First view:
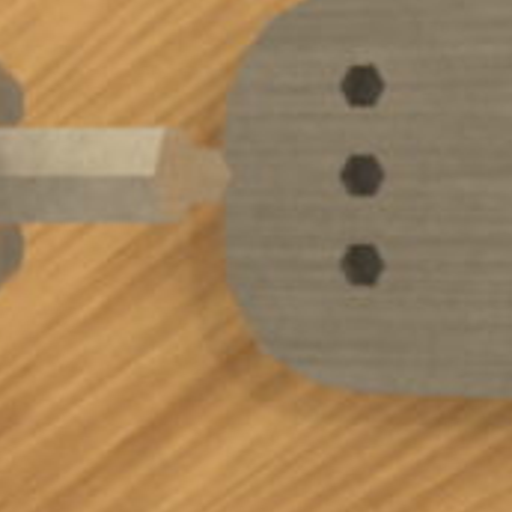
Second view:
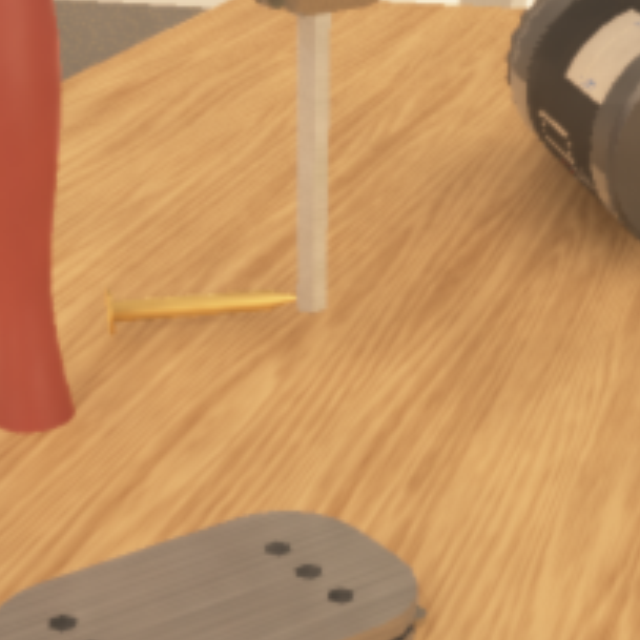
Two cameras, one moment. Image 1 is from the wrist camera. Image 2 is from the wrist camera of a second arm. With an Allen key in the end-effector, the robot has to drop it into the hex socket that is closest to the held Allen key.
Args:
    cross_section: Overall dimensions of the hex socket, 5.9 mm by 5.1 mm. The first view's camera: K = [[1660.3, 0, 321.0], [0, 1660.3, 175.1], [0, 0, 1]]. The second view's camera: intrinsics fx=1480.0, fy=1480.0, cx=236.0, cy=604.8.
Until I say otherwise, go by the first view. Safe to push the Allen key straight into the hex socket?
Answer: Yes. It's lined up and straight, so slide it straight in.
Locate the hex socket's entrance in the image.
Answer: x=362, y=175
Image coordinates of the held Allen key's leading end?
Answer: x=204, y=175
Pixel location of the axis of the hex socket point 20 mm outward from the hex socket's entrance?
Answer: x=313, y=175
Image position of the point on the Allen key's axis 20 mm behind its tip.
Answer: x=111, y=175
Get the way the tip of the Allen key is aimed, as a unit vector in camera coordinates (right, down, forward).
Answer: [0.29, 0.00, 0.96]
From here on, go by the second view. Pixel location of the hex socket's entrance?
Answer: x=308, y=571
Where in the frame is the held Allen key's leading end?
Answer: x=311, y=308
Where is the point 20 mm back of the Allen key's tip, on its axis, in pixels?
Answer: x=312, y=194
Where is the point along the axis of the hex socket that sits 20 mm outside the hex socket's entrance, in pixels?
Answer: x=309, y=479
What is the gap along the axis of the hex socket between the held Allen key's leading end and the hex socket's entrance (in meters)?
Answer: 0.0533 m
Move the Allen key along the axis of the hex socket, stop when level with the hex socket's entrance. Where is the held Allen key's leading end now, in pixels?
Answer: x=308, y=571
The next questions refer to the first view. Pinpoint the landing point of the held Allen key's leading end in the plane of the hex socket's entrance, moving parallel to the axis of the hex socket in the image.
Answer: x=362, y=175
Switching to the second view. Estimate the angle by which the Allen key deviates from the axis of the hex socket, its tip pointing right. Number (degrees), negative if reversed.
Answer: 0
